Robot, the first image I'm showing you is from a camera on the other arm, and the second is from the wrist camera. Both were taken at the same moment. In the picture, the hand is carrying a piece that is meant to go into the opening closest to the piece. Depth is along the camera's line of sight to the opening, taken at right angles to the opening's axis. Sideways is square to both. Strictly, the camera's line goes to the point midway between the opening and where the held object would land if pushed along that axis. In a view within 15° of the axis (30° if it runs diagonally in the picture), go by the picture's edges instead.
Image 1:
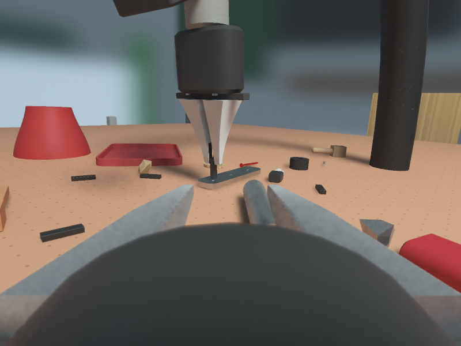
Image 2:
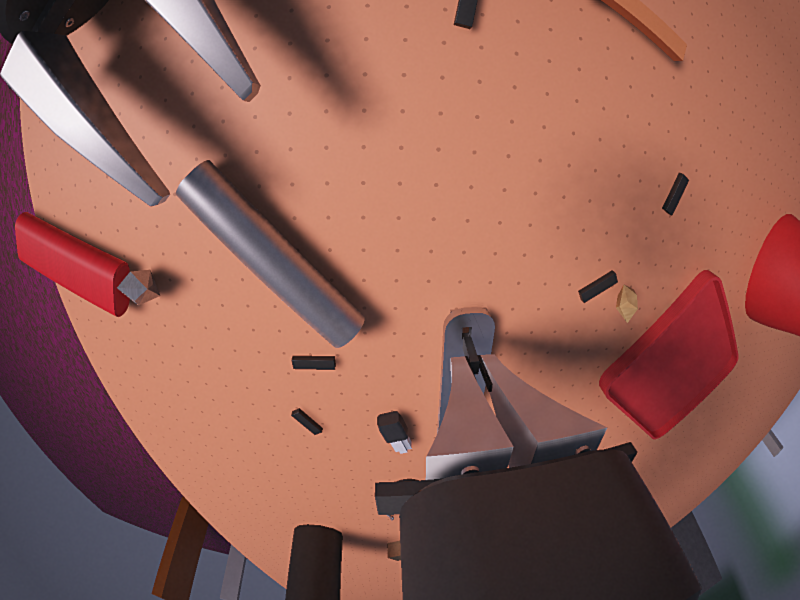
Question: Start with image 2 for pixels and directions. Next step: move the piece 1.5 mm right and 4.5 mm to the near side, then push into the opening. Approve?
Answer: No. Tilt the piece's tail end 10.5 degrees to the far side, pivoting on its tip. Then make that move, and guide it straight in.
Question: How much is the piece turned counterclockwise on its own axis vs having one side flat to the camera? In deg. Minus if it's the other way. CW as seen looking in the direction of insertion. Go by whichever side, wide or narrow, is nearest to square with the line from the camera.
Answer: -17.7
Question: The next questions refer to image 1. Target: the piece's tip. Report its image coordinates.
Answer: [213, 178]
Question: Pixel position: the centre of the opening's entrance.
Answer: [211, 180]
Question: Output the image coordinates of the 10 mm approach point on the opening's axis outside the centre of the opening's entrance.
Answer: [211, 171]
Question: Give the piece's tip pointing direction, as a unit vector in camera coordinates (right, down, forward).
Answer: [0.00, 0.92, 0.40]
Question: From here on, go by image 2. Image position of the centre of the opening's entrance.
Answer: [466, 333]
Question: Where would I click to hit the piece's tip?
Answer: [466, 342]
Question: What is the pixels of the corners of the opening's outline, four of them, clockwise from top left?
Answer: [462, 327], [472, 326], [470, 338], [461, 339]
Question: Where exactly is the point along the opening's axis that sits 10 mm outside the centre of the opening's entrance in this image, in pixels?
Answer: [470, 345]
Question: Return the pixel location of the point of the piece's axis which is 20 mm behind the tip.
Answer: [473, 362]
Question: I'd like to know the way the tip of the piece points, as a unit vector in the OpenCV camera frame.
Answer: [0.04, -0.35, 0.94]
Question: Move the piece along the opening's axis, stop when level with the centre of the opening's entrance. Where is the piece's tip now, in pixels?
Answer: [466, 340]
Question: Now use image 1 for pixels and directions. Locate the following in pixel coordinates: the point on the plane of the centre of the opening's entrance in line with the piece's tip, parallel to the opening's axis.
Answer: [213, 179]
